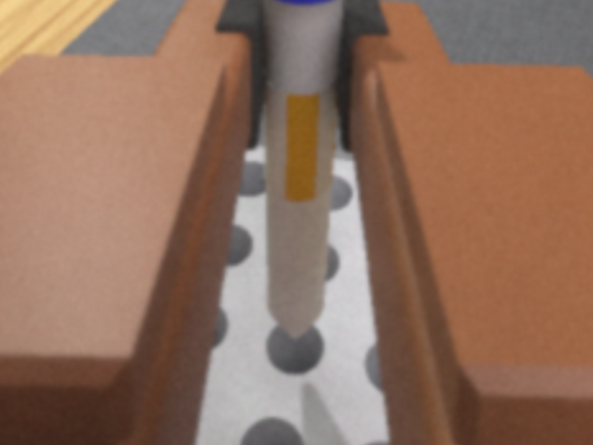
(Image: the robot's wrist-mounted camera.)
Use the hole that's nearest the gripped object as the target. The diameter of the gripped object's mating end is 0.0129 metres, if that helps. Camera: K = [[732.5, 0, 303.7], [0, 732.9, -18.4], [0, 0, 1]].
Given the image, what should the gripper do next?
It's lined up and straight, so guide it straight in.
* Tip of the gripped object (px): [295, 331]
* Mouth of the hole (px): [295, 345]
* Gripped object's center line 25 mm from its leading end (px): [296, 264]
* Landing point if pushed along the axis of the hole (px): [294, 346]
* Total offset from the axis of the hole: 0.1 mm
